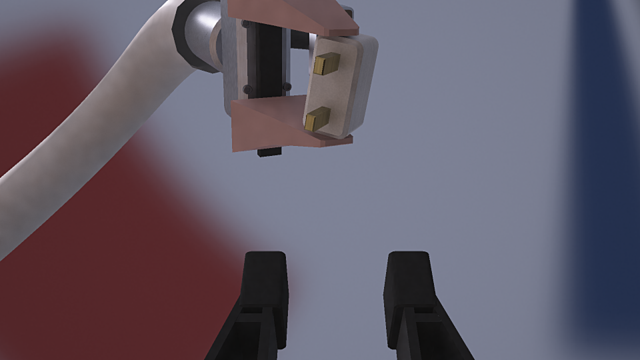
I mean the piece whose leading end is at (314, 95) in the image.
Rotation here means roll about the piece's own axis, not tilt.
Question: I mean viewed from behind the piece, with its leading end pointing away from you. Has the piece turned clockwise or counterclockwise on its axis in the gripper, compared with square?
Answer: Counterclockwise
